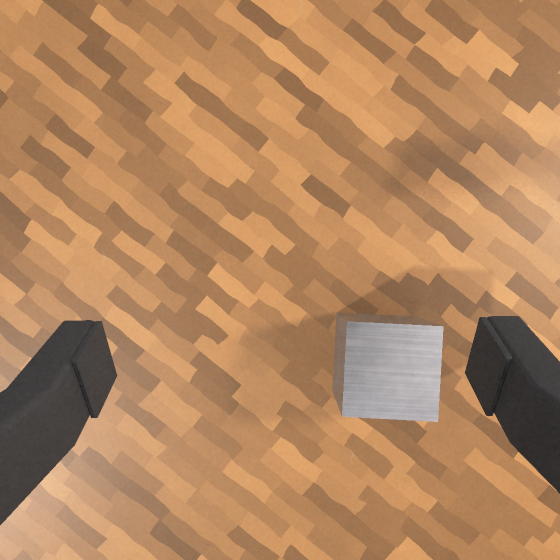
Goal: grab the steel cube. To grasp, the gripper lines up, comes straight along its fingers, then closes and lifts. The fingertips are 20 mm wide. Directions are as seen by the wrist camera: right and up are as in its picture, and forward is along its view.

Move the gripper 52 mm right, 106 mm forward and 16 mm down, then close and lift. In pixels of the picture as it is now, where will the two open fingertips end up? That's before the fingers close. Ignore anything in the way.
(287, 347) and (482, 345)

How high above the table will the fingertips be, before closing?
23 mm

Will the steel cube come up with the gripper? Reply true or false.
true

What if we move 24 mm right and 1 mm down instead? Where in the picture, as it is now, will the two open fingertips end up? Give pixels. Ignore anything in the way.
(192, 353) and (554, 350)

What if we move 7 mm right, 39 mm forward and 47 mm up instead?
(169, 205) and (444, 201)

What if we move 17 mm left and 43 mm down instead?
(50, 498) and (409, 497)

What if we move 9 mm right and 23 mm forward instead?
(163, 338) and (468, 335)

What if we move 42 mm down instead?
(110, 497) and (471, 496)

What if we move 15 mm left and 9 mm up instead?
(57, 318) and (416, 315)

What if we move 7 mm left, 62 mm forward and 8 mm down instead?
(151, 344) and (390, 342)
